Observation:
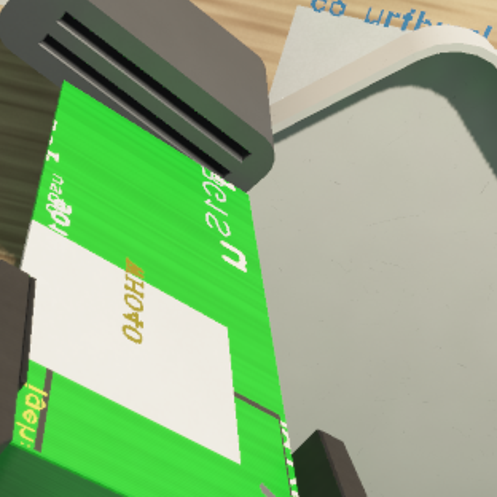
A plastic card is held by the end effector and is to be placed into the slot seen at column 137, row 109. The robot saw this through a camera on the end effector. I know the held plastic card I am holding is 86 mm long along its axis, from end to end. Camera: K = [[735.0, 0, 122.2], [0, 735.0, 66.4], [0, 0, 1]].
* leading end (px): [158, 140]
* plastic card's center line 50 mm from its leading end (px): [158, 303]
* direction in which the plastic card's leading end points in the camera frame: [0.04, -0.49, 0.87]
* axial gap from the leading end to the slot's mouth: 5.4 mm
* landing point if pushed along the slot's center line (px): [160, 128]

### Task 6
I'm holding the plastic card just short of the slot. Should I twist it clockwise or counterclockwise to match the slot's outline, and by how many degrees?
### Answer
Clockwise, 2 degrees.

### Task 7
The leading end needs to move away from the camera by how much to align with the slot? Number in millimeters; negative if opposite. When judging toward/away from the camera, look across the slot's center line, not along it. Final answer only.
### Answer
-4.0

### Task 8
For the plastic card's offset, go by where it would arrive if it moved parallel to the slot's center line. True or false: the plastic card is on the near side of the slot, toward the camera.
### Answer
False

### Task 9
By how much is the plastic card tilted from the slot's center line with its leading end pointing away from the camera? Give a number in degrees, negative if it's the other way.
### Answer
-2

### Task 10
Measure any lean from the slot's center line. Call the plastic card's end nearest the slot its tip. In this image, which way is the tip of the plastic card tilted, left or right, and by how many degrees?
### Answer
Left, 5 degrees

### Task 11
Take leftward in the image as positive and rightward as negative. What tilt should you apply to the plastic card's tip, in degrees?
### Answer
-5°

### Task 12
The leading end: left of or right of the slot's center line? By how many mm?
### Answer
right, 6.3 mm

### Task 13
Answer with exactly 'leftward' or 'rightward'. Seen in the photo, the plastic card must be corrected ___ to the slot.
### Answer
leftward
